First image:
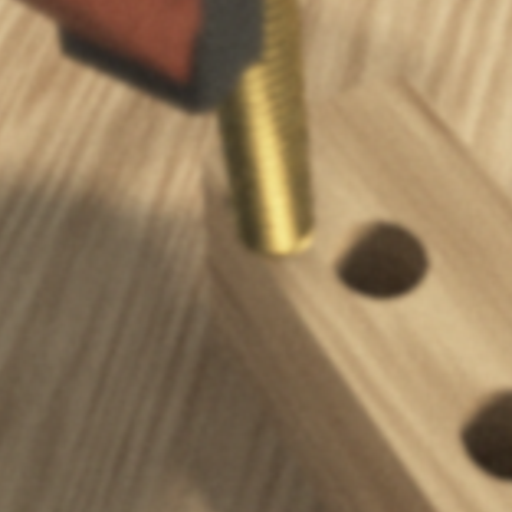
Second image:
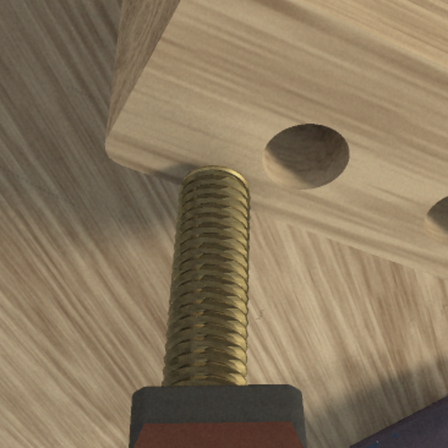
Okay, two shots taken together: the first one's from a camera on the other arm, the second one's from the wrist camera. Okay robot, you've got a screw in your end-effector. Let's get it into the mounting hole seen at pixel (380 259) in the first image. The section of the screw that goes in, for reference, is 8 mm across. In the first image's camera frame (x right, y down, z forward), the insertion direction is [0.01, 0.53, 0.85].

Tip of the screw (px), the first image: [274, 228]
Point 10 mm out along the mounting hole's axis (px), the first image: [388, 192]
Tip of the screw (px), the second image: [215, 188]
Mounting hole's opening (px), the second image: [305, 157]
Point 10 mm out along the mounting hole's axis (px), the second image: [314, 223]
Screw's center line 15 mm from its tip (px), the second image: [209, 297]
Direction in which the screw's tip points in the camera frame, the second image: [0.04, -0.75, 0.66]
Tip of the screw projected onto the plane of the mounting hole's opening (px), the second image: [214, 180]
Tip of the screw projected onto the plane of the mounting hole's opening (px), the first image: [274, 235]
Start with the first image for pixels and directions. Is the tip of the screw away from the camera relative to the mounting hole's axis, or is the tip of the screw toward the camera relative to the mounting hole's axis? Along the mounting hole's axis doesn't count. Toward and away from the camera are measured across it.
Away
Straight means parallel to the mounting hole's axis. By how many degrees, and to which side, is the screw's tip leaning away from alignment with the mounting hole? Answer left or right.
4.2 degrees, right
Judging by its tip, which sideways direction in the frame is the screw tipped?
Right
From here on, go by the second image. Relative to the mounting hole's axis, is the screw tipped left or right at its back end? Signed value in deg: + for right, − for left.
-3.2
